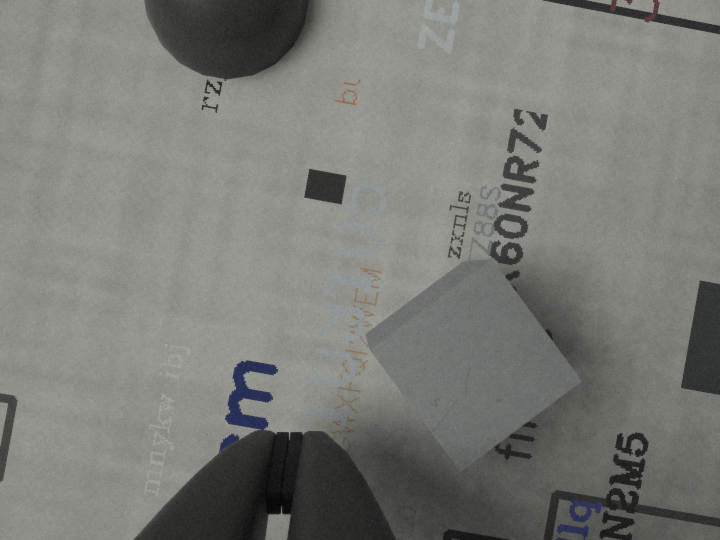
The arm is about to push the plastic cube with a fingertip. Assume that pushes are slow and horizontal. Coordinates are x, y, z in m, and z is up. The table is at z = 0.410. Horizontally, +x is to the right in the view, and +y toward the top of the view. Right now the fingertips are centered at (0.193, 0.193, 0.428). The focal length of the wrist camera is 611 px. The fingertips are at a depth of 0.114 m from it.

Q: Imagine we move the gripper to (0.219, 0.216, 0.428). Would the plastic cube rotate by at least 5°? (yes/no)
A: yes
